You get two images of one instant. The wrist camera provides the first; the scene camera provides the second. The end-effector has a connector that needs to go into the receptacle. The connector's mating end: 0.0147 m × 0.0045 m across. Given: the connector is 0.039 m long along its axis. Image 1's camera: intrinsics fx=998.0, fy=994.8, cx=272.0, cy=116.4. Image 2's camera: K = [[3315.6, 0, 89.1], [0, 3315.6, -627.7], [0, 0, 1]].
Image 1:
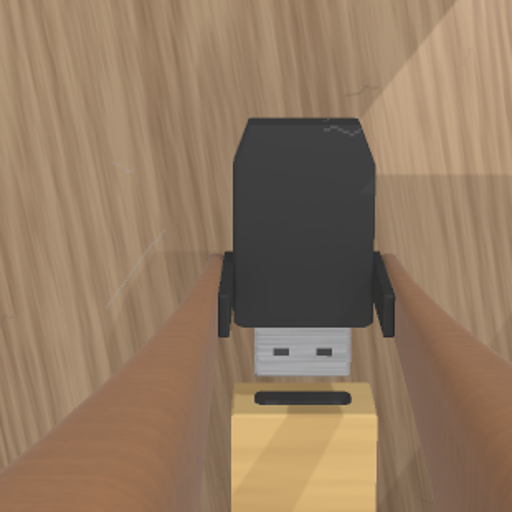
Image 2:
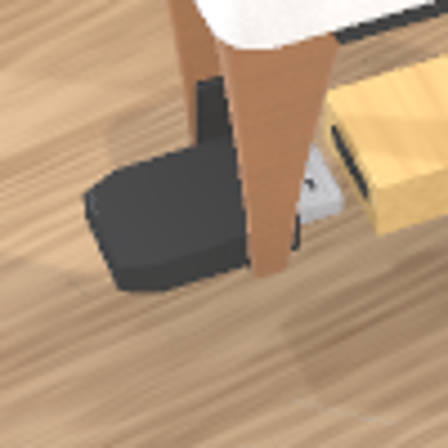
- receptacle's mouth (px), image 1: (302, 397)
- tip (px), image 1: (302, 371)
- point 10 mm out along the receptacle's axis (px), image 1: (303, 336)
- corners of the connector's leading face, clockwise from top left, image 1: (254, 364), (348, 365), (350, 377), (254, 377)
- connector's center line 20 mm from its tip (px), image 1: (302, 246)
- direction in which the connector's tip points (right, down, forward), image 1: [0.00, 0.99, 0.16]
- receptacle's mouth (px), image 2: (350, 163)
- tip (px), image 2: (325, 171)
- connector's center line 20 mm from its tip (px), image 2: (212, 207)
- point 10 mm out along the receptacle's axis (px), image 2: (294, 181)
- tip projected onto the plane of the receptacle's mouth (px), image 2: (351, 164)
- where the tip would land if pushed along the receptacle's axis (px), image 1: (301, 398)

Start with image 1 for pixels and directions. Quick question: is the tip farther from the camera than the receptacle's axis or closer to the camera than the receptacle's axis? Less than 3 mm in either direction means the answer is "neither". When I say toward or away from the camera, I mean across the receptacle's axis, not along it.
neither

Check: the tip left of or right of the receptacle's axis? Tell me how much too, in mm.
0.2 mm left

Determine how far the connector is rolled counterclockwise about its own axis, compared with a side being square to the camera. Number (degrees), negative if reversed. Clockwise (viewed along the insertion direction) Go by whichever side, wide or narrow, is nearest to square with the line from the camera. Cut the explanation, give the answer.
2
